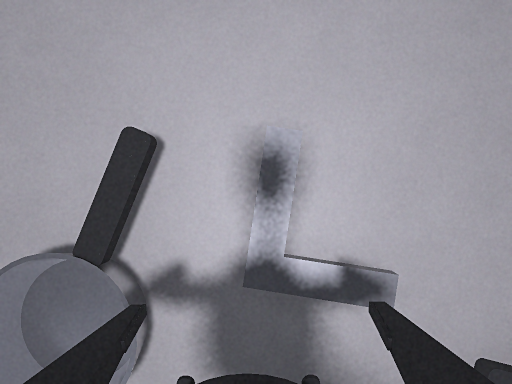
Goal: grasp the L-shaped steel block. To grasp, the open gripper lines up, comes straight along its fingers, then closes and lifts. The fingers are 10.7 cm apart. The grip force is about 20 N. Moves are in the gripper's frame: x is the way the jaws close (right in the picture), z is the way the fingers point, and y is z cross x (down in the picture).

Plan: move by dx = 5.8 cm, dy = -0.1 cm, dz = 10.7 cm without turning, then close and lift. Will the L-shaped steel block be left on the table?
Yes.

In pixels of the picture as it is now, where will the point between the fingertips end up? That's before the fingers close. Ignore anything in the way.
[334, 227]
